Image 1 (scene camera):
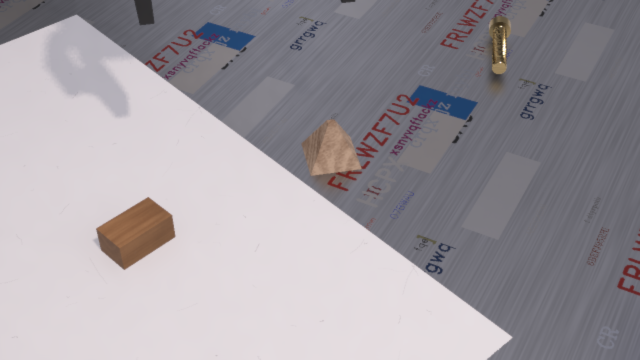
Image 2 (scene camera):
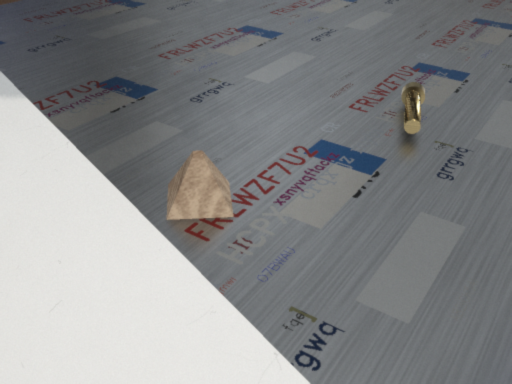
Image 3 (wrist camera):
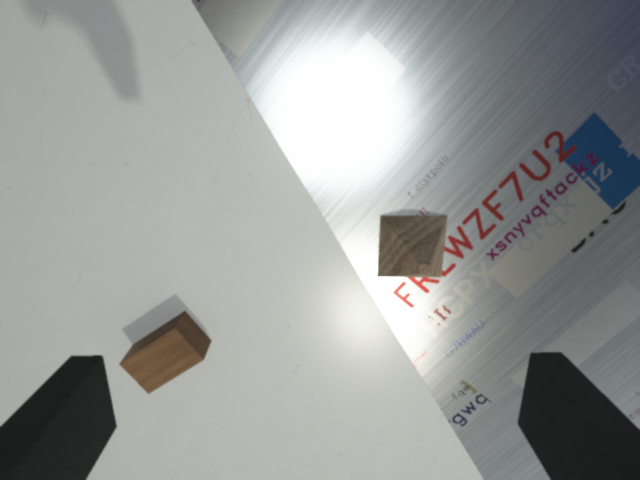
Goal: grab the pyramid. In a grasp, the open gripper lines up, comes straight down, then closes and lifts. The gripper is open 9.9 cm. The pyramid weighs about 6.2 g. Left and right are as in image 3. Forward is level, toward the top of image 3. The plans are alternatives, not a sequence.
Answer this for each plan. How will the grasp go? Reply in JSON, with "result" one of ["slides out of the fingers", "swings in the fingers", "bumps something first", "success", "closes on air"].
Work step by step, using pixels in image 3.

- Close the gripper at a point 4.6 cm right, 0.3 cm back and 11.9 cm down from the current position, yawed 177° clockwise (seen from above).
Open fingertips: [309, 244] and [508, 232]
Their height above the table: -0.9 cm
Way in: a finger hits the table at [311, 270].
Answer: {"result": "bumps something first"}

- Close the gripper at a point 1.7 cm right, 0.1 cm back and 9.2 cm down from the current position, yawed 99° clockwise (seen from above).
Open fingertips: [338, 350] and [378, 139]
Their height above the table: 1.8 cm
Way in: clear.
Between the pads: nothing. They close 1.1 cm to the side of it.
Answer: {"result": "closes on air"}
